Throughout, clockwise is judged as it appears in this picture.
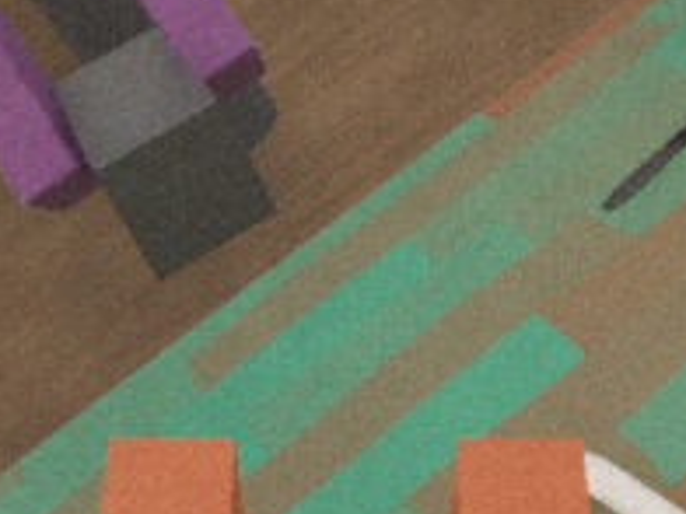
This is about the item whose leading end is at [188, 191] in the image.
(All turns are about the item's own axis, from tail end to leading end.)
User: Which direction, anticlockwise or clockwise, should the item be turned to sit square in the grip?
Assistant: Anticlockwise

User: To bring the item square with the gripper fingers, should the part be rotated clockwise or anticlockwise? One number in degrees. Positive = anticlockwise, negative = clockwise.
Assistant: 6

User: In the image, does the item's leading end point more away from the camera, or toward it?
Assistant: Toward
